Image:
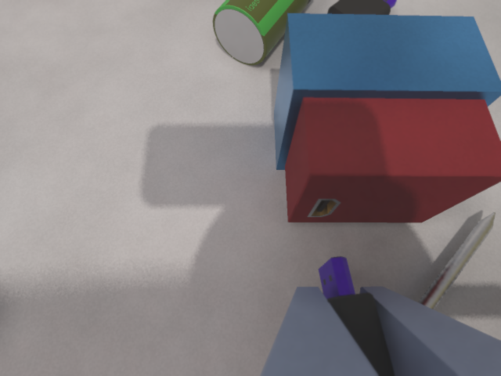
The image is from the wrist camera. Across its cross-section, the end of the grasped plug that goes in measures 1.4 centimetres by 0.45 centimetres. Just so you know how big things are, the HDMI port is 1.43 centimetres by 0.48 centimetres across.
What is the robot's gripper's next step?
Swing the grasped plug's back end 6.9 degrees left, pivoting on its tip. Move the grasped plug 0.7 mm left and 4.1 mm to the far side. Then push it straight in.
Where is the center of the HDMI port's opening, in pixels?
(324, 208)
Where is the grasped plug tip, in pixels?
(332, 262)
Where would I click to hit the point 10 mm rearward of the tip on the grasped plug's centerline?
(341, 303)
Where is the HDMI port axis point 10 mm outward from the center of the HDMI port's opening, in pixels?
(327, 242)
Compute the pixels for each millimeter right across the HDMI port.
3.5
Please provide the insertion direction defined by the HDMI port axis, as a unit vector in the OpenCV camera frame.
[-0.01, -0.92, 0.39]
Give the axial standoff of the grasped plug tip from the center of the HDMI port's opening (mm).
16.2
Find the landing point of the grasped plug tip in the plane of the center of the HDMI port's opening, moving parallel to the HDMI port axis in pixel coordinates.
(325, 203)
